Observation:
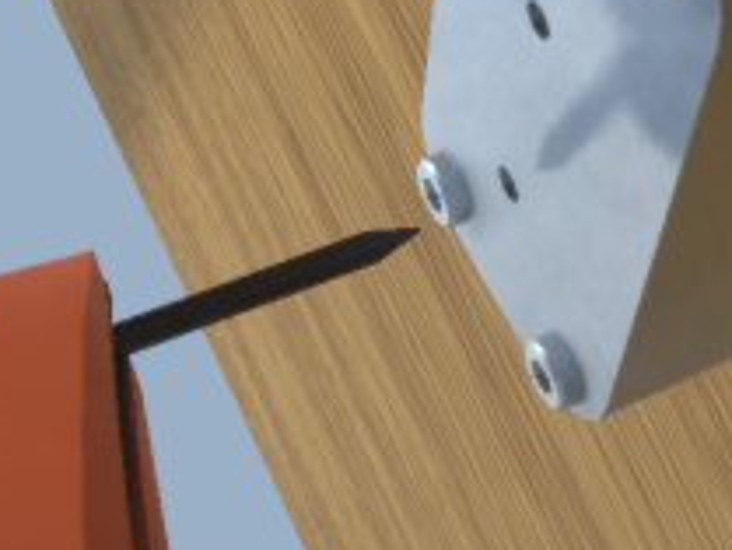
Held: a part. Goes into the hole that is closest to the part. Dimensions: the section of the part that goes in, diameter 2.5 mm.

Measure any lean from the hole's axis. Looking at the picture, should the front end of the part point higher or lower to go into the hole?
higher
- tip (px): x=419, y=229
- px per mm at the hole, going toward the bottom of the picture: 14.0
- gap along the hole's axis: 7.2 mm
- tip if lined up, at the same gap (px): x=418, y=223
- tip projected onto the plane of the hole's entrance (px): x=509, y=189
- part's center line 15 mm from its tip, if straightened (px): x=230, y=312
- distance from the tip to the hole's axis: 0.5 mm
